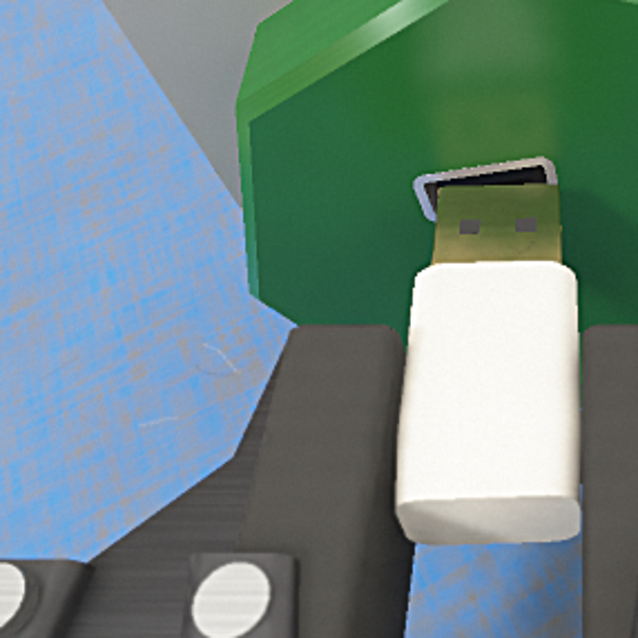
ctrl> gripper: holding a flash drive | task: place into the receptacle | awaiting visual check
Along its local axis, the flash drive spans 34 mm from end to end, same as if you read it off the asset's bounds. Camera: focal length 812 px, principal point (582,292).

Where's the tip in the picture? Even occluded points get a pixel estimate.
(501,199)
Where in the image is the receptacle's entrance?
(488,190)
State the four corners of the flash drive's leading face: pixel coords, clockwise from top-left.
(438,185), (560,181), (561,213), (444,216)
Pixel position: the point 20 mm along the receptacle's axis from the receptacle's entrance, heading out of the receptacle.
(490,352)
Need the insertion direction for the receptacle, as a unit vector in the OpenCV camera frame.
[-0.08, -0.78, 0.62]
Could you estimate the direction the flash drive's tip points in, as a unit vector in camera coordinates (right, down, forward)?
[-0.04, -0.79, 0.62]
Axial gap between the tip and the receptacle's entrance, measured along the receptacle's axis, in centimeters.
0.15 cm
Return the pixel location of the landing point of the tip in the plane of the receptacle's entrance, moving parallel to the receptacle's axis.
(500,188)
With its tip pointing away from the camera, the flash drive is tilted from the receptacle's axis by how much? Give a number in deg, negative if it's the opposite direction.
-1
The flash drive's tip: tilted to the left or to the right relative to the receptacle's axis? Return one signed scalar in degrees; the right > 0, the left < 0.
3
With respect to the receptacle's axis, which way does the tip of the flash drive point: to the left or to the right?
Right
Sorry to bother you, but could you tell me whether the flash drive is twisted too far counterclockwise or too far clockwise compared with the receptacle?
Clockwise
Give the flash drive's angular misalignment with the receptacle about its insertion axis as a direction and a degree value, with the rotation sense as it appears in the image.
clockwise 7 deg
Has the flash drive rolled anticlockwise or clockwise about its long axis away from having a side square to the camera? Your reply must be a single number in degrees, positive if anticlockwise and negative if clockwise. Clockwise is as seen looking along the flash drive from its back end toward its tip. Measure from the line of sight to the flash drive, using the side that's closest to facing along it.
6
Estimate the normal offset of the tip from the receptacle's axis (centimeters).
0.13 cm
